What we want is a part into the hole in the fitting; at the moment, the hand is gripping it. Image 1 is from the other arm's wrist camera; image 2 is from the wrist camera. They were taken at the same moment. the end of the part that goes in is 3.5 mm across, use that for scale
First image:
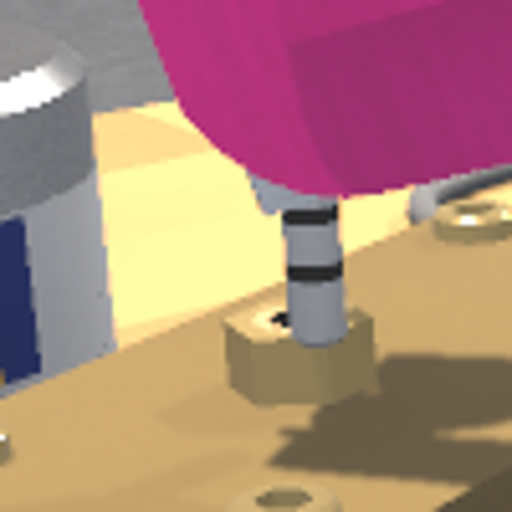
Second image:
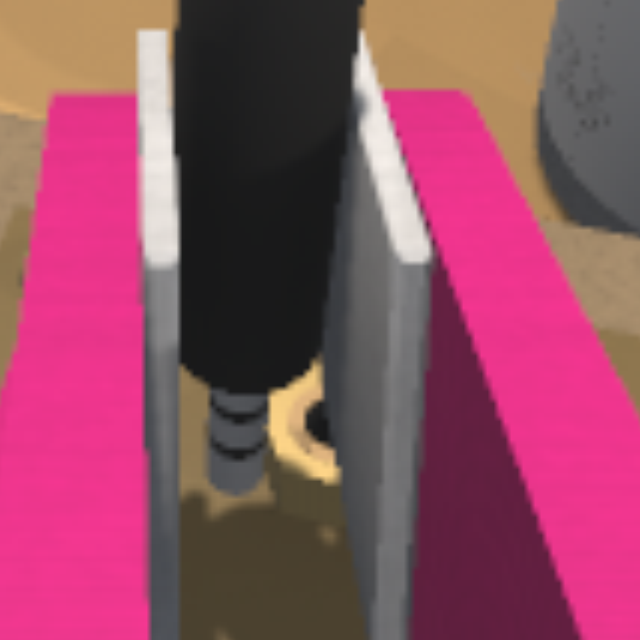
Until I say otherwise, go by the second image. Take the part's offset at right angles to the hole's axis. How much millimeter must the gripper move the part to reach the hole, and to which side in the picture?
5.8 mm to the right
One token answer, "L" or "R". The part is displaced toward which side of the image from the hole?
L
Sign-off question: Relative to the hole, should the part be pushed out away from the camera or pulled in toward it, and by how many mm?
Out away from the camera, 5.1 mm
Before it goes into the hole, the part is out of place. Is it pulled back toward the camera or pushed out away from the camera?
Pulled back
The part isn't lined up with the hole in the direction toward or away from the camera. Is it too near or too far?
Too near
